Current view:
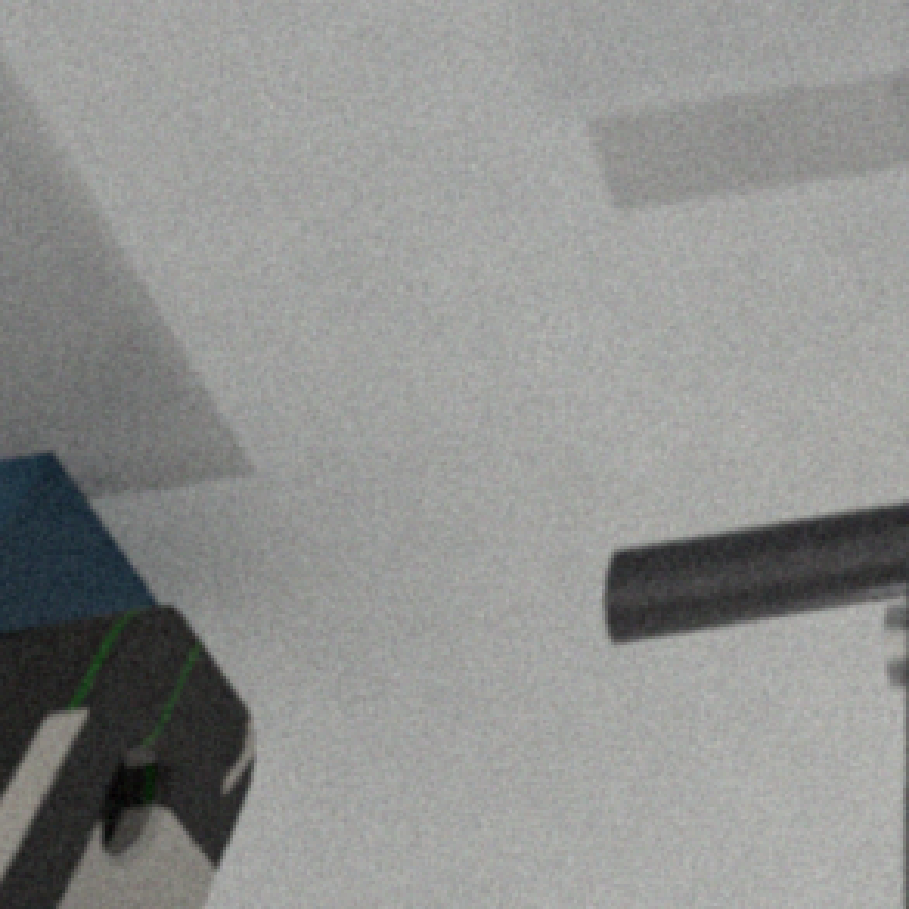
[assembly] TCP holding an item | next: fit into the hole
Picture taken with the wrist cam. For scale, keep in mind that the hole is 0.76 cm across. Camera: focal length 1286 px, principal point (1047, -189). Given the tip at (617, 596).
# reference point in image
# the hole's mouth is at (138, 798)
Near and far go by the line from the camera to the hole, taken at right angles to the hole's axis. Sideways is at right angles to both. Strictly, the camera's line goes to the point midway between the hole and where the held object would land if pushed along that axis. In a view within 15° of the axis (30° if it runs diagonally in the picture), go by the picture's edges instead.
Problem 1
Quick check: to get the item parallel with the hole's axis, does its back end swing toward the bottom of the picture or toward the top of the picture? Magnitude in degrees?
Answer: 0°
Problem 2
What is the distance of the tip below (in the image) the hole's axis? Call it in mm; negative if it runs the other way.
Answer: -8.8
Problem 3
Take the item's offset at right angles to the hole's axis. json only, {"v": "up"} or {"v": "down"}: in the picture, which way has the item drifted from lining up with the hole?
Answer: {"v": "up"}
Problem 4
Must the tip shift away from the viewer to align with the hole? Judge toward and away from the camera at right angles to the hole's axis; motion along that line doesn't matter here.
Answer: yes
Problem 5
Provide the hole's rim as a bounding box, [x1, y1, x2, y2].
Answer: [107, 744, 167, 854]
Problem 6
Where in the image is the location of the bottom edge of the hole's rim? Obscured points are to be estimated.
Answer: (128, 853)
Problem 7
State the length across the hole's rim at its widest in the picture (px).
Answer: 114
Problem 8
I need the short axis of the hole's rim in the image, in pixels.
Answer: 52
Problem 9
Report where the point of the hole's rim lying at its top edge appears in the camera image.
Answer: (147, 744)
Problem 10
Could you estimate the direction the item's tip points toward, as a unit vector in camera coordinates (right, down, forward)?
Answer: [-0.99, 0.14, -0.04]
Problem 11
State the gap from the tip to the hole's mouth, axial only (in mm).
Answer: 43.0
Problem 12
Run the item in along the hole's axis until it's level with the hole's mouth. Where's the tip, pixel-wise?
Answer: (109, 681)
